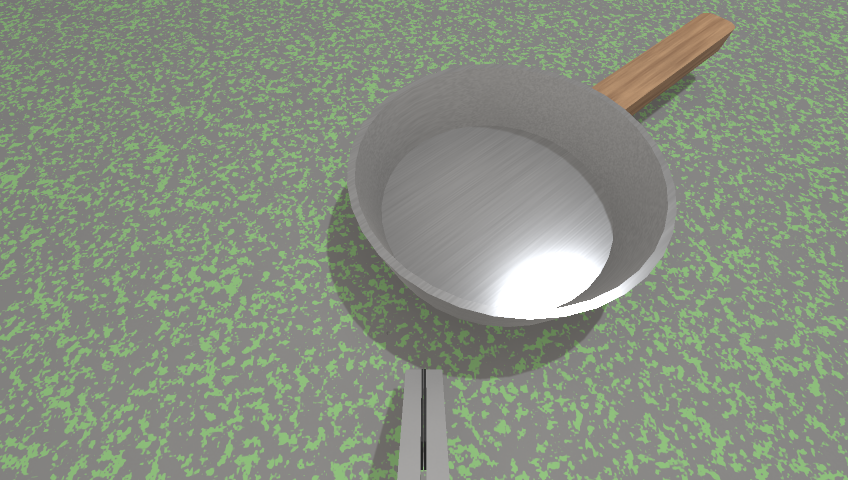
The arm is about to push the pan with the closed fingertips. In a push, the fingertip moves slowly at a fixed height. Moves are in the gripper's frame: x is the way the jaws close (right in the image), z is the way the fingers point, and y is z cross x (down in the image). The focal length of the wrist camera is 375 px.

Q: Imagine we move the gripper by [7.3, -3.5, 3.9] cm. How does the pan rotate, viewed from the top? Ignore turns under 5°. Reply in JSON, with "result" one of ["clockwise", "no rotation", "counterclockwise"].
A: {"result": "counterclockwise"}

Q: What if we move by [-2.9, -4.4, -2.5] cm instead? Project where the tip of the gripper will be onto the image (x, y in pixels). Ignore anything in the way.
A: [325, 314]
